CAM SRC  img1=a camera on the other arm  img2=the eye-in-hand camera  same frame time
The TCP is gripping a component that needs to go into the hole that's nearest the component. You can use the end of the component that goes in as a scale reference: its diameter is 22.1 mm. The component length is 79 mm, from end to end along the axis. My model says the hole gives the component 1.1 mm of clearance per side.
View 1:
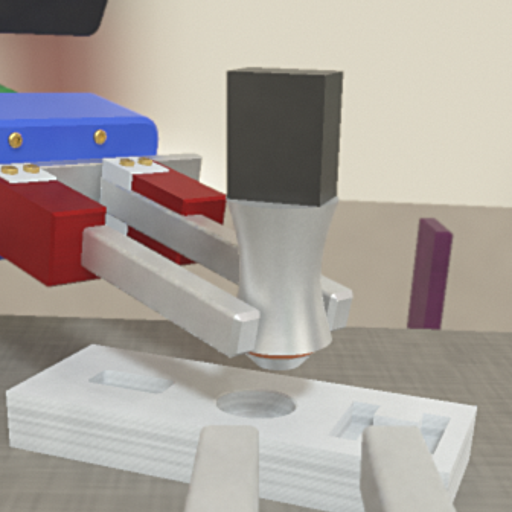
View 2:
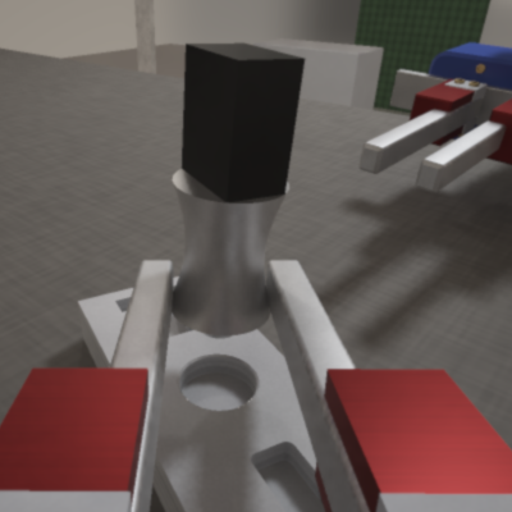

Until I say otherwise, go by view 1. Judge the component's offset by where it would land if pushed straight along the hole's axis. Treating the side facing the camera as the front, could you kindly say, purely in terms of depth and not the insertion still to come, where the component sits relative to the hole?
In front of it
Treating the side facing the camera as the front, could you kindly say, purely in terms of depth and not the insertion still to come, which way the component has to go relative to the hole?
Toward the back
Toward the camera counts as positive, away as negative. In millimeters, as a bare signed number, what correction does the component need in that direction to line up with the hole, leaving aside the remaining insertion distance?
-5.7
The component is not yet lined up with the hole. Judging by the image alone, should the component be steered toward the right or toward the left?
Toward the left
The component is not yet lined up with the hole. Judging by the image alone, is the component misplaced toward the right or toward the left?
Toward the right
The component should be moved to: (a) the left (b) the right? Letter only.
a
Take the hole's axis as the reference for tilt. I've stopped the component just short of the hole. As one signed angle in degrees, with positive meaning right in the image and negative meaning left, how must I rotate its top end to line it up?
2°
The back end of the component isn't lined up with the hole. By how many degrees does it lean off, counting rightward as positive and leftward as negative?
-2°
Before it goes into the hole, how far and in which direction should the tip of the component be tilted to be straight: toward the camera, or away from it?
2° toward the camera
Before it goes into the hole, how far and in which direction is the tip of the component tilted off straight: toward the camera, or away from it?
2° away from the camera
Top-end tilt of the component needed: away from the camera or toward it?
The top end needs tilting 2° away from the camera.
